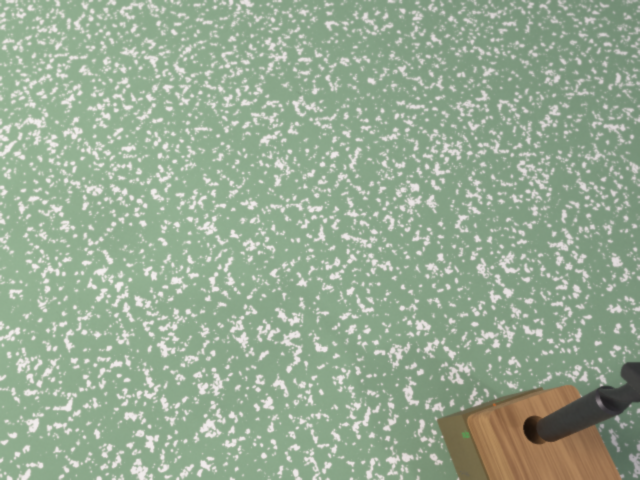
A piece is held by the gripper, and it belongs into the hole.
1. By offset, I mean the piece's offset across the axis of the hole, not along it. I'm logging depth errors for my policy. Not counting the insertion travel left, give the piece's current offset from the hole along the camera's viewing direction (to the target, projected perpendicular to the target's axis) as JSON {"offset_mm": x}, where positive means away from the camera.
{"offset_mm": -1}
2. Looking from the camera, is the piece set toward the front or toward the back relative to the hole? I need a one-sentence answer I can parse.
It is set toward the front.
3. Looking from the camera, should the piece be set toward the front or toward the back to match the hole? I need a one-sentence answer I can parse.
It should be set toward the back.
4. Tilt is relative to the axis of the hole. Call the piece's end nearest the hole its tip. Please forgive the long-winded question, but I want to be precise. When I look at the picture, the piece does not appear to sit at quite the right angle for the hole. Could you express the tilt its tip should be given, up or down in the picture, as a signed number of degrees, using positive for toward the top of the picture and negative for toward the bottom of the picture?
+9°
